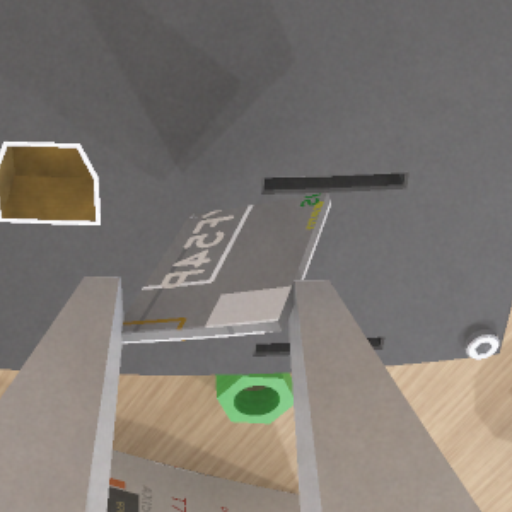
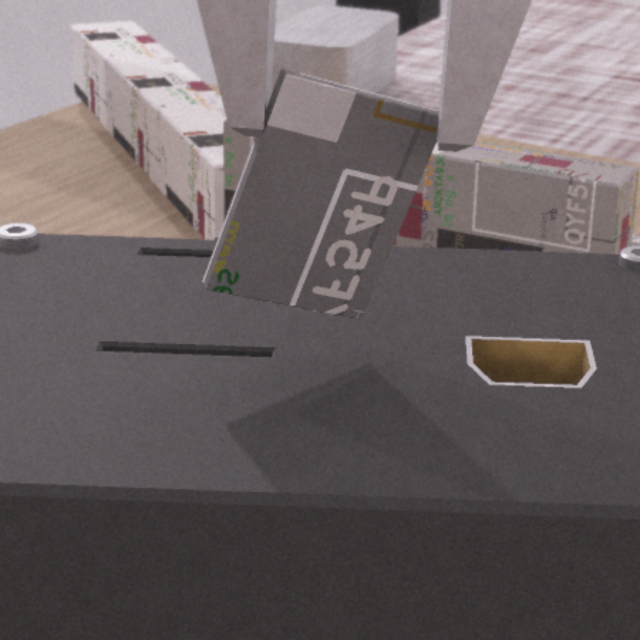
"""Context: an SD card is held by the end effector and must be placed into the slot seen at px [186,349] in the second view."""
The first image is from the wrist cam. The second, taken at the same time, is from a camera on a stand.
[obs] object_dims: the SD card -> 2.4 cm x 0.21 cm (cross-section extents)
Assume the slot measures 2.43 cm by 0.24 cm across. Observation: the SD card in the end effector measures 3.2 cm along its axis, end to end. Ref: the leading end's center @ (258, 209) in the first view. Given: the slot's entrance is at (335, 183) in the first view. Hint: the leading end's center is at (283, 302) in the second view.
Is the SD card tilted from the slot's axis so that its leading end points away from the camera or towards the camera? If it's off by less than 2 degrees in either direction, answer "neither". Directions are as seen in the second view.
Away

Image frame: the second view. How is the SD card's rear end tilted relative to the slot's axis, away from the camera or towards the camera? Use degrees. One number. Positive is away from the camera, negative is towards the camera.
-3

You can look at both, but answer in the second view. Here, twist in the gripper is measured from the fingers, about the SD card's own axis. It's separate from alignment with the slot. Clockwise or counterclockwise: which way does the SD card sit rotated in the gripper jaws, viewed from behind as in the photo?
Counterclockwise

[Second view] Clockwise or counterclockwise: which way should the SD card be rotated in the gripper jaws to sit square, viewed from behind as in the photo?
Clockwise

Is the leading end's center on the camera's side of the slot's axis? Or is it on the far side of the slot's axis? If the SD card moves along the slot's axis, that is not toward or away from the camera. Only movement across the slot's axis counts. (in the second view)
Camera's side

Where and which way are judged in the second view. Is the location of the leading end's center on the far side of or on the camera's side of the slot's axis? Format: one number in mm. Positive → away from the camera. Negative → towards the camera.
-2

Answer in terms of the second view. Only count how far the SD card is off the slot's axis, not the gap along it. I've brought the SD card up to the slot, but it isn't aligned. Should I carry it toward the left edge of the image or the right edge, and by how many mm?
The left edge, 14 mm

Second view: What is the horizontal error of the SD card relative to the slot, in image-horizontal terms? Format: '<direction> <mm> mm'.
right 14 mm

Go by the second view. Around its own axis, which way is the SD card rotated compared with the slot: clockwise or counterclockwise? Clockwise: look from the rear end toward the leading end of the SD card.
Counterclockwise

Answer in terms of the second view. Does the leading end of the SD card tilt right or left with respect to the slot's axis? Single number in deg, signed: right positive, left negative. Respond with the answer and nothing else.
-19
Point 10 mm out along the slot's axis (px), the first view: (345, 216)
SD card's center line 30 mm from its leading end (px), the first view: (199, 324)
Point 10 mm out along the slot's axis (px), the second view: (184, 283)
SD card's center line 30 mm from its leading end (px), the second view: (360, 106)
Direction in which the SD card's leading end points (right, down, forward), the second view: [-0.36, 0.83, 0.43]
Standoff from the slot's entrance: 8 mm
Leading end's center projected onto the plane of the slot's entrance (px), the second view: (282, 354)
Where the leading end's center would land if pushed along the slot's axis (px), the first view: (254, 182)
